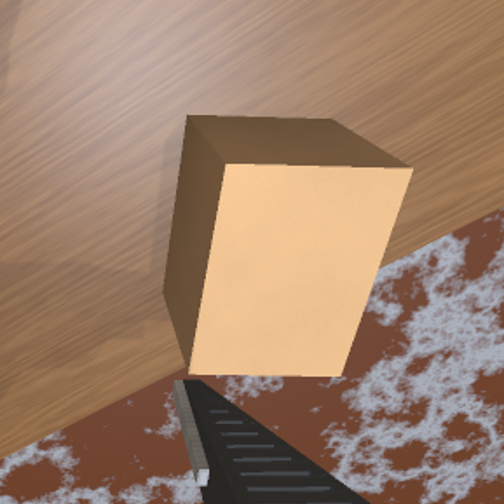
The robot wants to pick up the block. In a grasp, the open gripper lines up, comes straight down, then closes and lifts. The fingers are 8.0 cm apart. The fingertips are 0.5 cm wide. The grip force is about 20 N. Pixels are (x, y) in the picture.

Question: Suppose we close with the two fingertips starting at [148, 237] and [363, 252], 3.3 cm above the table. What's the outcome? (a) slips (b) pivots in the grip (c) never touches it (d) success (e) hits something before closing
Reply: d
